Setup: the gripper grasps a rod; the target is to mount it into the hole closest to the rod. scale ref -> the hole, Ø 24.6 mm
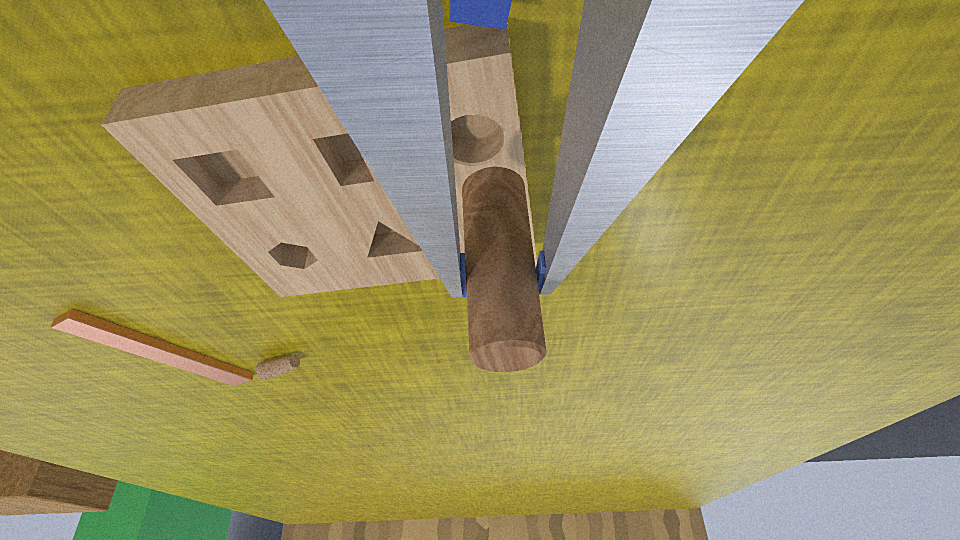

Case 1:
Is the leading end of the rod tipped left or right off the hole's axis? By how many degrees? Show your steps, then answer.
Leading end at (493, 186)
50 mm back along its center line: (503, 307)
If it were straight, that would be at (499, 306)
The difference has a component of 3.8 px right
At about 3.21 px/mm, that's 3.8 / 3.21 = 1.2 mm
Its back end leans asin(1.2 / 50) = 1° that way, so its leading end points left
Final answer: 1° left

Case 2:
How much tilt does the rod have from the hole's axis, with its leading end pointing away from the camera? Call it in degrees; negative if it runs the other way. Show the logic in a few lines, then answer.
Leading end at (493, 186)
50 mm back along its center line: (503, 307)
If it were straight, that would be at (499, 306)
The difference has a component of 1.9 px away from the camera
At about 1.55 px/mm, that's 1.9 / 1.55 = 1.2 mm
Its back end leans asin(1.2 / 50) = 1° that way, so its leading end points towards the camera
Final answer: -1

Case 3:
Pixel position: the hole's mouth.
(472, 141)

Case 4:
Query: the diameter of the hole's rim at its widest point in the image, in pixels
63

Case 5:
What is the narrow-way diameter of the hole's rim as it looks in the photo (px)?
48

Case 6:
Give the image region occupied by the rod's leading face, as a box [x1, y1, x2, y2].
[465, 166, 520, 203]

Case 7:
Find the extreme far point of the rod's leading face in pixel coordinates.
(493, 203)

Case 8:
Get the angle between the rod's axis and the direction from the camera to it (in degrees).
49

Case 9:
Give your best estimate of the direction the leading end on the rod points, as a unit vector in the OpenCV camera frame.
[-0.05, -0.86, 0.51]

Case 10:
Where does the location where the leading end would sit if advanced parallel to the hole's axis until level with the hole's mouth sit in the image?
(490, 140)

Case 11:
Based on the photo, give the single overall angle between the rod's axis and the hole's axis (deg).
2
